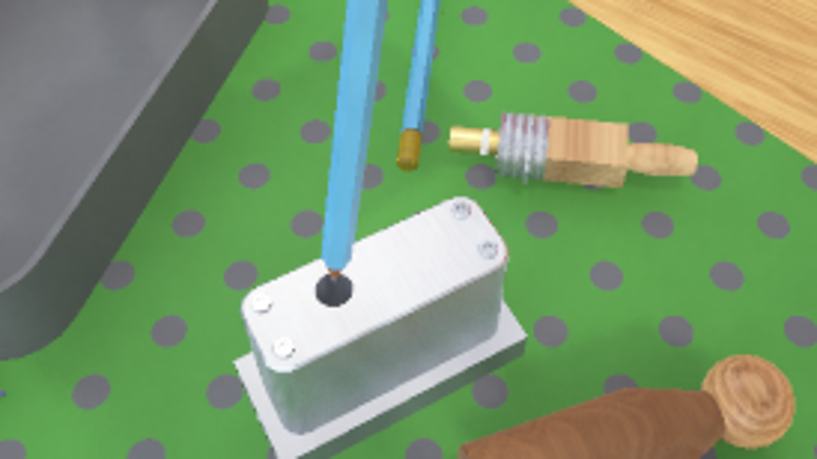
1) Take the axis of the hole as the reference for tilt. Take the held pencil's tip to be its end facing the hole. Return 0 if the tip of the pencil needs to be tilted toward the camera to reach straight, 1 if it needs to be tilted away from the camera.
1

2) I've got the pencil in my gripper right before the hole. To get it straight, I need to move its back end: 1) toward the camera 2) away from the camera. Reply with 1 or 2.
1

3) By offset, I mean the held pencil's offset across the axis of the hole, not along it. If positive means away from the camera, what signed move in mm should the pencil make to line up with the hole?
-1 mm

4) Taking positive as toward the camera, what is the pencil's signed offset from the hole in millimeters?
-1 mm

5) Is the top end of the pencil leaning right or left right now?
Right
